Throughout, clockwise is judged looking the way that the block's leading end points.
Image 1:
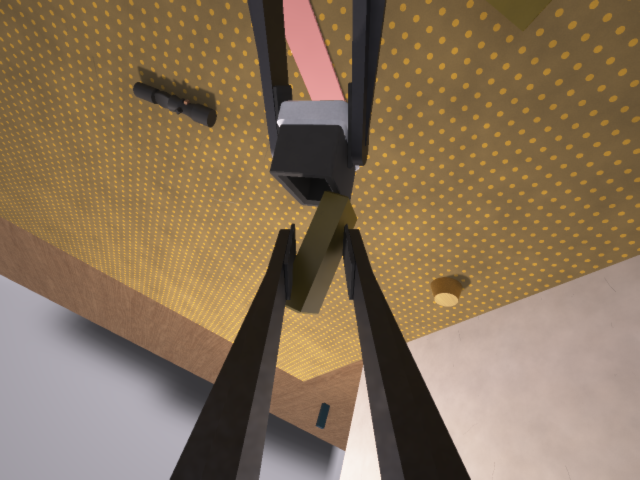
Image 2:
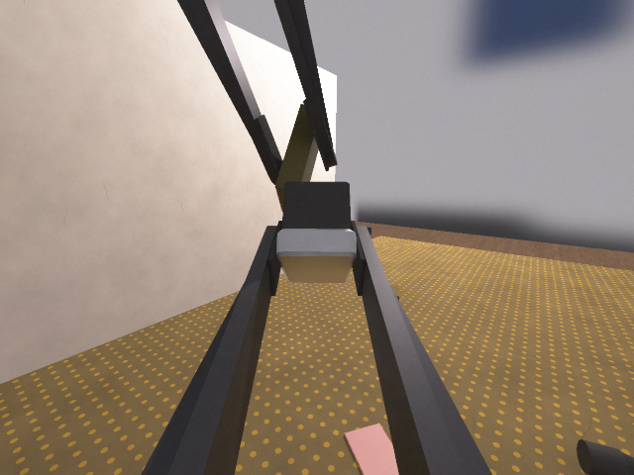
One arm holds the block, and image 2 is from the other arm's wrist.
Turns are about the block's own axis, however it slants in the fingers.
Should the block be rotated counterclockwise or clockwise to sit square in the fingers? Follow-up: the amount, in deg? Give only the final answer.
Clockwise, 16 degrees
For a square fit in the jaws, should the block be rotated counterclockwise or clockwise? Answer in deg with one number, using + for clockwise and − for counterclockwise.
16
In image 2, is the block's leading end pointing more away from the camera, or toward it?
Toward
